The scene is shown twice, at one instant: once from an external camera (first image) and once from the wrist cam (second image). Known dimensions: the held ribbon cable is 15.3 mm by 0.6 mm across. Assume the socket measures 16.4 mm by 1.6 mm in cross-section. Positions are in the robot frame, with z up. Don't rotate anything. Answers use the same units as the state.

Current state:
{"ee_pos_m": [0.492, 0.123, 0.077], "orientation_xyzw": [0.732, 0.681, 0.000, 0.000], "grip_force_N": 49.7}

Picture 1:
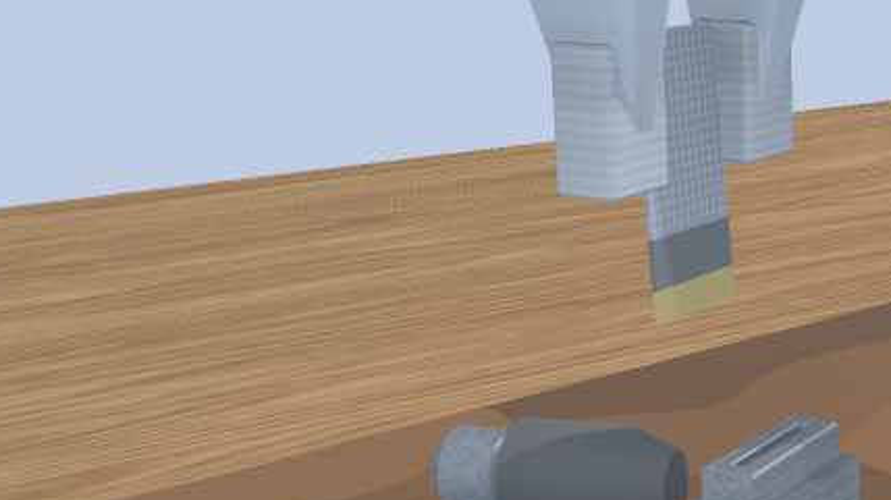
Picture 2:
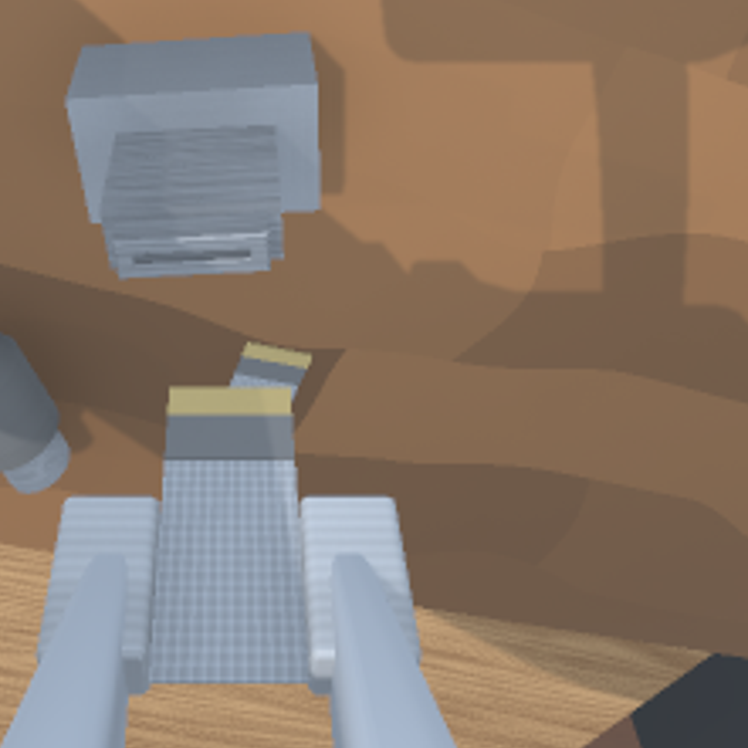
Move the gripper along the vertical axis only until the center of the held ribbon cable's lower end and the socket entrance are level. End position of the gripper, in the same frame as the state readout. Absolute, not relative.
[0.492, 0.123, 0.060]
